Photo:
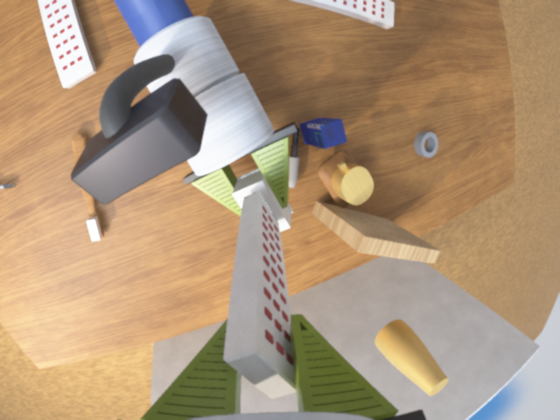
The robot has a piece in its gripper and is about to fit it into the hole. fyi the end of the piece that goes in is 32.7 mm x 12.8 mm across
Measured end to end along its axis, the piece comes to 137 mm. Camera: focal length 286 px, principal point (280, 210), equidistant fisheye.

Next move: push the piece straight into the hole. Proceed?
No. Swing the piece's back end 5° to the left and 10° away from the viewer, pivoting on its tip. Move the piece 0.003 m away from the viewer. Then guide it straight in.
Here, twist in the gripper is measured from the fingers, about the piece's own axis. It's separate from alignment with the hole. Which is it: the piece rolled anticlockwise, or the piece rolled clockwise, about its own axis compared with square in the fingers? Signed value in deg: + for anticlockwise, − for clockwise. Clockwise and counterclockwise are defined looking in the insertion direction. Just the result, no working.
+28
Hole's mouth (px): (261, 211)
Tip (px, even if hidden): (261, 212)
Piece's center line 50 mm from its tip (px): (262, 249)
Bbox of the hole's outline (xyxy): [243, 190, 279, 230]
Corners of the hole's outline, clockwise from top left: (243, 197), (258, 190), (279, 224), (264, 230)
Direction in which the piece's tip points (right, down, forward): [-0.06, -0.42, 0.91]
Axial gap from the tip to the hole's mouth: 0.006 m
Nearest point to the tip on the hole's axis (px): (260, 215)
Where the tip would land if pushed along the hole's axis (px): (262, 208)
